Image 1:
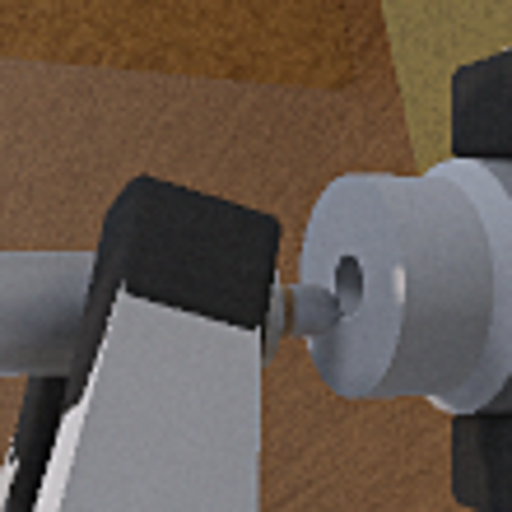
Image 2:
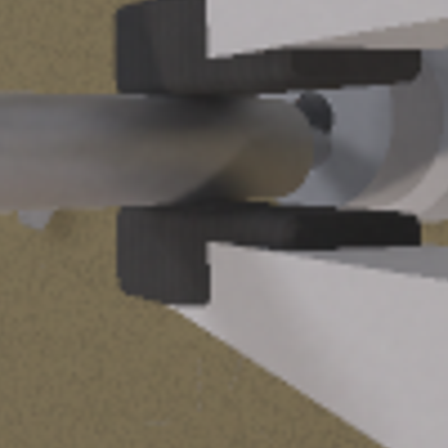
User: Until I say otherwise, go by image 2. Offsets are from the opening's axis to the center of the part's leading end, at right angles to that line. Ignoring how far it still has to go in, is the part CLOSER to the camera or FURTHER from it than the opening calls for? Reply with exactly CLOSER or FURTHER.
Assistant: CLOSER
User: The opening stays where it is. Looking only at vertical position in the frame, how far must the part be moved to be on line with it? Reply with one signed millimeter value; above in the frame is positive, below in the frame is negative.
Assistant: +2.6 mm
